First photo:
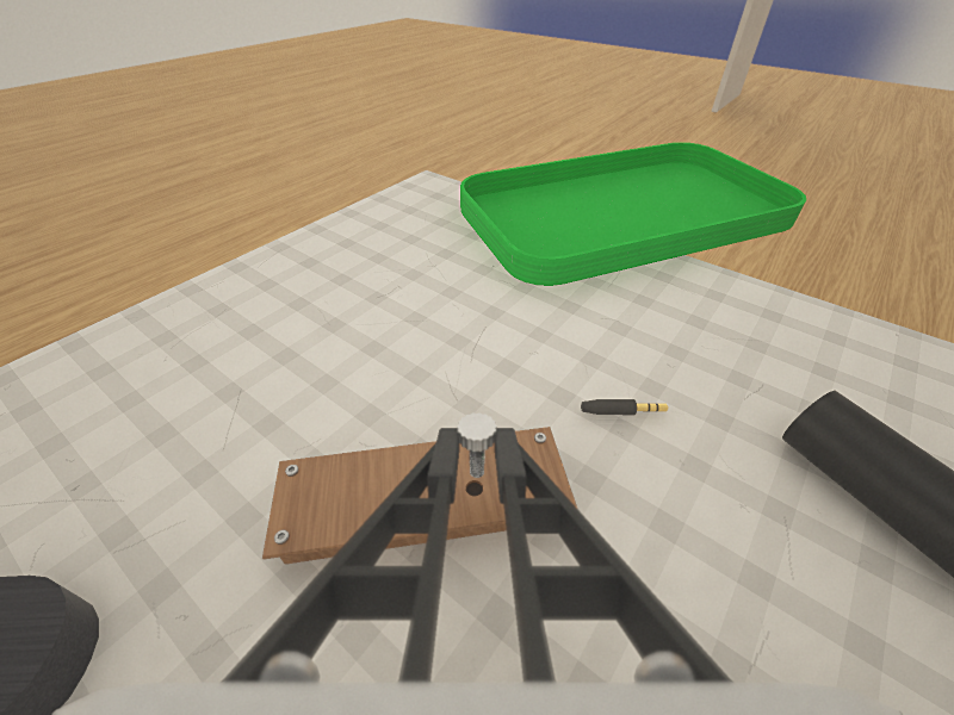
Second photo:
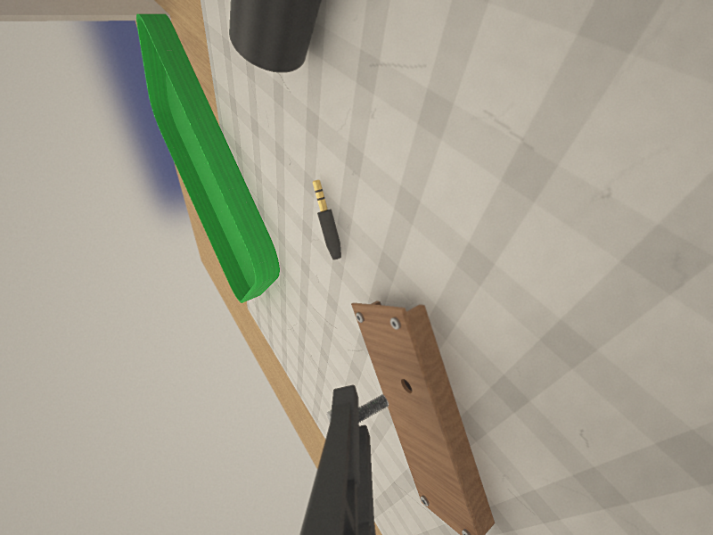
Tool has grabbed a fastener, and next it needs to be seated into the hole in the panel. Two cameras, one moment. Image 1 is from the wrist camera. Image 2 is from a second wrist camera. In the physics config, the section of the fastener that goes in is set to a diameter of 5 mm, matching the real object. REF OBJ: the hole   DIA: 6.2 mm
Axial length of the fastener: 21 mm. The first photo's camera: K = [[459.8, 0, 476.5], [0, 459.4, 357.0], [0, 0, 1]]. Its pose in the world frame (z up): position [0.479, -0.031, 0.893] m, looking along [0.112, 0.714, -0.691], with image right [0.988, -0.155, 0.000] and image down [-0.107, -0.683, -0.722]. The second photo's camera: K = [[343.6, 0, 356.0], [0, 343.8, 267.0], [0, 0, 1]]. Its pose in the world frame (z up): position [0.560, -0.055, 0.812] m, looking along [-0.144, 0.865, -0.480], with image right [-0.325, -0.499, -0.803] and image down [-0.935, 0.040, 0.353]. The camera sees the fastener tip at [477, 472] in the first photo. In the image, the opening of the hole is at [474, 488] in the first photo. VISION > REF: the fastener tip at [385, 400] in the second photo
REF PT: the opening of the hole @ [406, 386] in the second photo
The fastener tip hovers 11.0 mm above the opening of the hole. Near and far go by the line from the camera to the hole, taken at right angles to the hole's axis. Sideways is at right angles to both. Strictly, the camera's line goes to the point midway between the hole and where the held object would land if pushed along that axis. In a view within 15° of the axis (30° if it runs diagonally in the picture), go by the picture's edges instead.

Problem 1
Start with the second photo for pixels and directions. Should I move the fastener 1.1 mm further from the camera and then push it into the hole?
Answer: Not yet. Tilt the fastener's back end 5° toward the bottom of the picture and 6° nearer to the camera, pivoting on its leading end. Then make that move, and slide it straight in.
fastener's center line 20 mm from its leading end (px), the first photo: [476, 429]
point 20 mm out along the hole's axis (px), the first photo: [474, 455]
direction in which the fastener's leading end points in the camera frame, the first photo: [0.00, 0.81, 0.58]
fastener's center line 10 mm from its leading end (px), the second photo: [362, 413]
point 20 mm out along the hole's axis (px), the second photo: [365, 414]
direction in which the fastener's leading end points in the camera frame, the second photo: [0.87, -0.34, 0.35]
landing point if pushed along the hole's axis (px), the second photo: [407, 384]
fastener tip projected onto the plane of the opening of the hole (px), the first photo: [477, 489]
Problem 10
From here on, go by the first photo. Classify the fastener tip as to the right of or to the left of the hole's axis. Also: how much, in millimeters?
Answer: right, 0.9 mm
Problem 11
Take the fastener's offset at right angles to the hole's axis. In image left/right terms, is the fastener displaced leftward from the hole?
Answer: No
